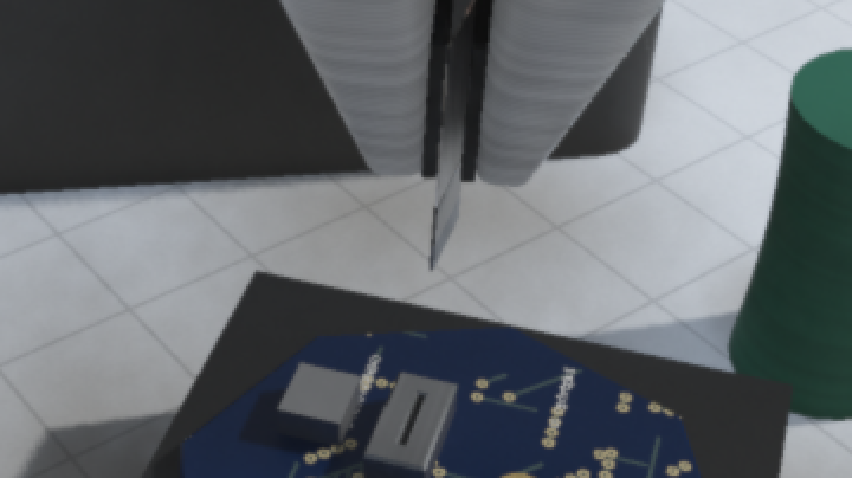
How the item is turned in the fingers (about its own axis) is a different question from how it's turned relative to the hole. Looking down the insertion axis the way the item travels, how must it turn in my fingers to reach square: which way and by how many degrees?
Counterclockwise, 15 degrees
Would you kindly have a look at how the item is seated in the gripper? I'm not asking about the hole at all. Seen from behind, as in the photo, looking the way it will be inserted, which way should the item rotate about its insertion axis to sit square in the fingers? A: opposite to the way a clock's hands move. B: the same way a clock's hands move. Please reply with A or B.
A
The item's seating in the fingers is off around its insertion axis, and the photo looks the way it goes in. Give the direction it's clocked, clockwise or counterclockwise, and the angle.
clockwise, 15°
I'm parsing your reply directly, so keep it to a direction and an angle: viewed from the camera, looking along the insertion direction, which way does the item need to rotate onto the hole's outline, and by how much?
counterclockwise 4°
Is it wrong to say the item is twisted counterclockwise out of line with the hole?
Yes
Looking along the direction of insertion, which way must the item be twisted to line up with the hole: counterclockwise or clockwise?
counterclockwise
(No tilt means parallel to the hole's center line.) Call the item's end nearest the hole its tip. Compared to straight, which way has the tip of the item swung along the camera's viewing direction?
Away from the camera
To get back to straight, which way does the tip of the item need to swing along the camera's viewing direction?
Toward the camera
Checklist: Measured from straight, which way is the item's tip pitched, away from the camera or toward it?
The tip is pitched 9° away from the camera.
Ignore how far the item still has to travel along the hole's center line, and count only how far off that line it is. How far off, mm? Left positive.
-2.3 mm
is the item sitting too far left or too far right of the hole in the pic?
too far right
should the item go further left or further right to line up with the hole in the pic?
further left
